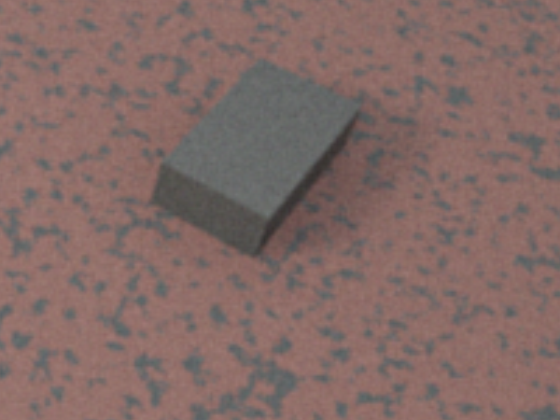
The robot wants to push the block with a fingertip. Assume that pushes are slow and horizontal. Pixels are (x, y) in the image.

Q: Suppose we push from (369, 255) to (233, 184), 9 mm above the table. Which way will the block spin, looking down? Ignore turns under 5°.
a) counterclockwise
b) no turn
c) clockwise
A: c
